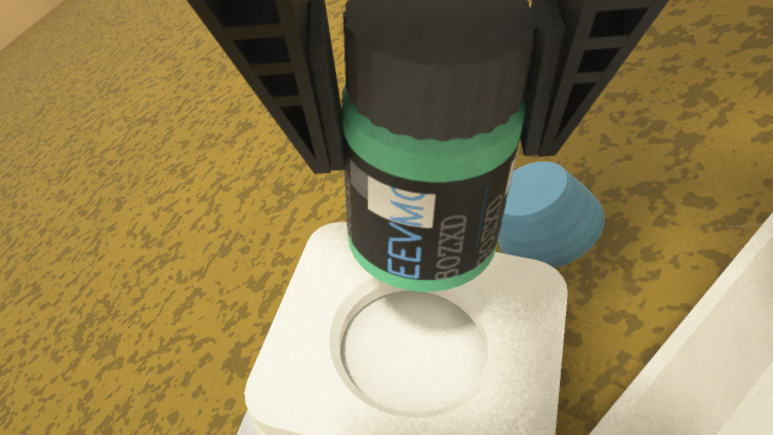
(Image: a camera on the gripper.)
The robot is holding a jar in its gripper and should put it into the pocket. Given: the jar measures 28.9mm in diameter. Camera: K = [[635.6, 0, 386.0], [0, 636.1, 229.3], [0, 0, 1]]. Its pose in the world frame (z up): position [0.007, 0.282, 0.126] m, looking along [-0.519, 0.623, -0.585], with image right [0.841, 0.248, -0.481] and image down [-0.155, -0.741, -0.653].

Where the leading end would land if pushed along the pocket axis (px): (416, 303)
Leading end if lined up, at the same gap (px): (418, 275)
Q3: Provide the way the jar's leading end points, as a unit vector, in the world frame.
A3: [-0.50, -0.06, -0.87]
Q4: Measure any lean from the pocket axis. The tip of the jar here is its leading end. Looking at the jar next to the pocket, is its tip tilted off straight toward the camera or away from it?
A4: Its tip is tilted off toward the camera.
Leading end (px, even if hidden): (421, 239)
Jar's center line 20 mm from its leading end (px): (428, 161)
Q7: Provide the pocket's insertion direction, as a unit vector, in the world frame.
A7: [-0.50, 0.00, -0.87]
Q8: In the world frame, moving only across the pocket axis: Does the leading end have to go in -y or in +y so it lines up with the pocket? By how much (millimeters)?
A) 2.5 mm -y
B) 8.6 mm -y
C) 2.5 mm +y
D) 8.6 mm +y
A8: B
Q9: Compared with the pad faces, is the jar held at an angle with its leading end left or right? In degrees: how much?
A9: 4.4 degrees left
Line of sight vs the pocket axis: 30.5 degrees
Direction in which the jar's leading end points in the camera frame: [-0.02, 0.69, 0.72]
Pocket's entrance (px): (413, 337)
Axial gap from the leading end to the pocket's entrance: 22.3 mm
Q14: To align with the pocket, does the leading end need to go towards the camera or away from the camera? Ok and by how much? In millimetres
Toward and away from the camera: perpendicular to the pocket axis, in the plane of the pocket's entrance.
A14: 8.7 mm towards
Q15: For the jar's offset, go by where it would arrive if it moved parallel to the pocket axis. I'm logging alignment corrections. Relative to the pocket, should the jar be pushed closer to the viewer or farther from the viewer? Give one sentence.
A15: It should be pushed closer to the viewer.
